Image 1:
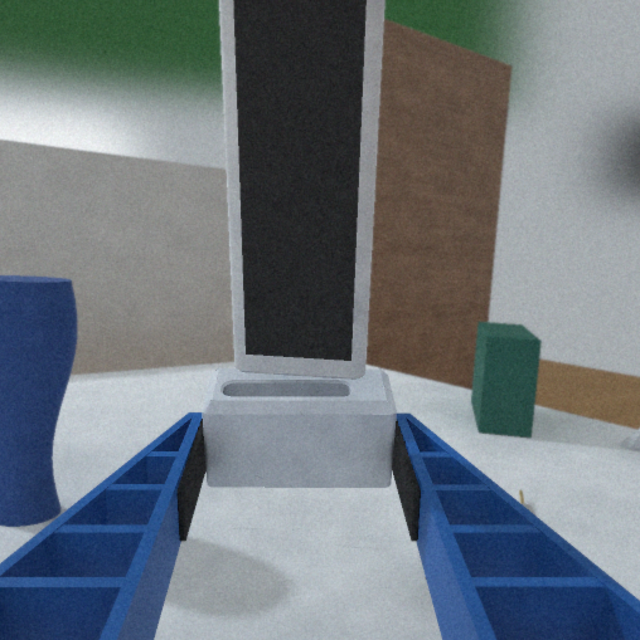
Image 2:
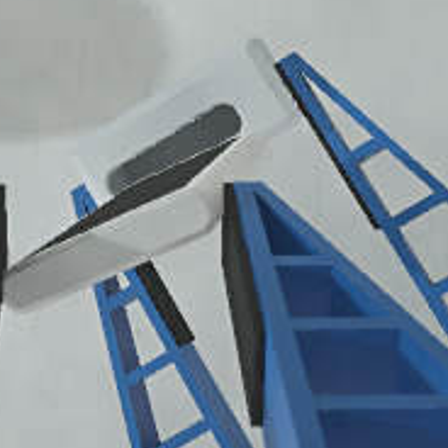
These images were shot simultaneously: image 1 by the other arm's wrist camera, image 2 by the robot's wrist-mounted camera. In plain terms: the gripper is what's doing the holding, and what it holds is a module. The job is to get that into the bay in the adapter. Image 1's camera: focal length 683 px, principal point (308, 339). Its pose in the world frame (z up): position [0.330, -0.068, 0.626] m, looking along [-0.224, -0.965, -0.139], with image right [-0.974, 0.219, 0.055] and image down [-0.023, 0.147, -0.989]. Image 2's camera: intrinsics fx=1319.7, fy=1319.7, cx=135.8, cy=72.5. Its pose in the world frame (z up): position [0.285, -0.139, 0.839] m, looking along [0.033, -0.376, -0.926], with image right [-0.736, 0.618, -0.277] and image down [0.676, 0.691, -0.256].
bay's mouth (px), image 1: (287, 388)
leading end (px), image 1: (299, 371)
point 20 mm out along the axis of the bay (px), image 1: (286, 309)
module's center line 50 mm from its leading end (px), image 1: (300, 140)
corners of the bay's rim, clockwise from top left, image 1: (224, 380), (349, 381), (351, 395), (221, 395)
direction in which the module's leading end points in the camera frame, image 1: [-0.01, 0.90, 0.44]
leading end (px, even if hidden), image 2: (196, 172)
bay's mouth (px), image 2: (173, 153)
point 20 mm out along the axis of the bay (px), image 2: (158, 163)
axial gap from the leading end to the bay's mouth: 7.3 mm
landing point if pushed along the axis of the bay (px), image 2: (200, 168)
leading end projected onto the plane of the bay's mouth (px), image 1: (299, 399)

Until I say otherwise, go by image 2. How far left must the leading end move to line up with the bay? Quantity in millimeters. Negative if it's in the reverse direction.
5.3

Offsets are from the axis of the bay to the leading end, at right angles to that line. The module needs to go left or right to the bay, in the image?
Left

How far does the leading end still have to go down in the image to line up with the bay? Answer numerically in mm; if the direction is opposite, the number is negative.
-2.9

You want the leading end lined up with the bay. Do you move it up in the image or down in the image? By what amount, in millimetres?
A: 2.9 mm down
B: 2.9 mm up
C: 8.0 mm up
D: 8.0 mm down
B

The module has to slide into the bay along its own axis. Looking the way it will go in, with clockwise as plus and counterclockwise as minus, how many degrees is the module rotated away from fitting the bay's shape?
+7°

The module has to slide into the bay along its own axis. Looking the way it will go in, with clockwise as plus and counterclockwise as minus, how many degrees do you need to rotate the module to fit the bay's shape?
-7°

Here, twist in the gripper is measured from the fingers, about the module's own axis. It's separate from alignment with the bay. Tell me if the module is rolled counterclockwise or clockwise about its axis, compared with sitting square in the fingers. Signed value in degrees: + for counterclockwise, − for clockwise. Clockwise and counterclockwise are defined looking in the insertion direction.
25
